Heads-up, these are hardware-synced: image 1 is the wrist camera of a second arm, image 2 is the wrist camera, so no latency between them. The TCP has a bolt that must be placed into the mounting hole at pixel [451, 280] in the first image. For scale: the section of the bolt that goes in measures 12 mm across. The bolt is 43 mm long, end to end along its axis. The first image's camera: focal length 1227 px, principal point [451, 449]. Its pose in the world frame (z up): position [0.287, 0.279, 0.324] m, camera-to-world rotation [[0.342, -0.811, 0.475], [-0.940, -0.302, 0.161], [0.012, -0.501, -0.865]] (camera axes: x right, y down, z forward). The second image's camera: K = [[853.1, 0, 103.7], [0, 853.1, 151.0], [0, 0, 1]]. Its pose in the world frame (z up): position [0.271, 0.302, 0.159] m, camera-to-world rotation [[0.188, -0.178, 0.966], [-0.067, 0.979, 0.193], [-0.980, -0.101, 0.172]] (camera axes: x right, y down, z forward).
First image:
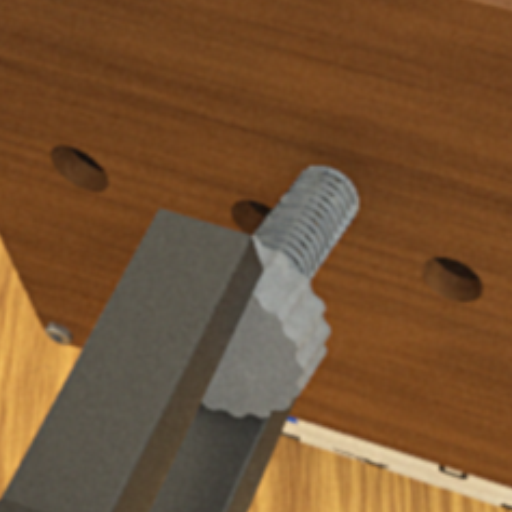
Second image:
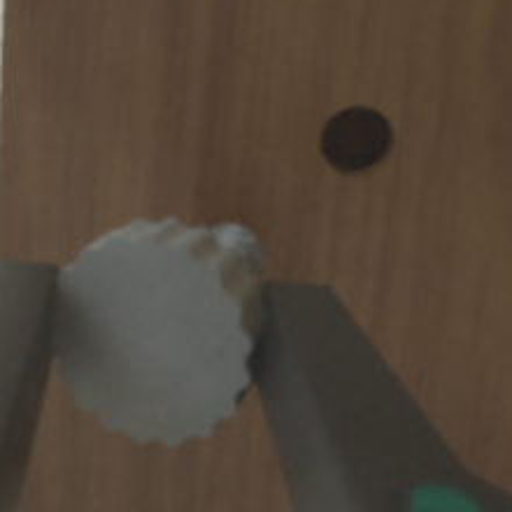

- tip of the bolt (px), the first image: [328, 194]
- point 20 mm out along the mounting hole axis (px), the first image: [413, 363]
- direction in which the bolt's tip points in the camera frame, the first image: [0.33, -0.68, 0.66]
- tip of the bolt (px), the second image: [231, 255]
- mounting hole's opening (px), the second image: [357, 142]
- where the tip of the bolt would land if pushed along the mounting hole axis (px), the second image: [232, 249]
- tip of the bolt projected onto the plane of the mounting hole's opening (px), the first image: [337, 177]
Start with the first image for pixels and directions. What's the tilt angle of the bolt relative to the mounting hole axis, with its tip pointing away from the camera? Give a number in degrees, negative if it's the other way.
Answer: 12.4
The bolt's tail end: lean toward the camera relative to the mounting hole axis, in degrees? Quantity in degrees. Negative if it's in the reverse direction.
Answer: 12.4
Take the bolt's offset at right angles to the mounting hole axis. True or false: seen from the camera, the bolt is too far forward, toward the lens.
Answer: True
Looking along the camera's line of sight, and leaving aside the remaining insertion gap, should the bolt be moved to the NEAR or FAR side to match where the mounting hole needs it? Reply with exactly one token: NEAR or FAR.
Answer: FAR
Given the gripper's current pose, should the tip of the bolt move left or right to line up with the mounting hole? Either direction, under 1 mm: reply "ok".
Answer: right
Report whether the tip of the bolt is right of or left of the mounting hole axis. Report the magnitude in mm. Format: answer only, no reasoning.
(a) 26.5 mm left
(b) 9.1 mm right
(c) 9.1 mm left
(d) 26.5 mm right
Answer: a
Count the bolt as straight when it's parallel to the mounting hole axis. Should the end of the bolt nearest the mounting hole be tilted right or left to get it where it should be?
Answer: left
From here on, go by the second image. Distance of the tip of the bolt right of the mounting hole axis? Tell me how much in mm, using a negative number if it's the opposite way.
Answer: -20.6
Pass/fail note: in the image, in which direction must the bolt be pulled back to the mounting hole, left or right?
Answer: Right
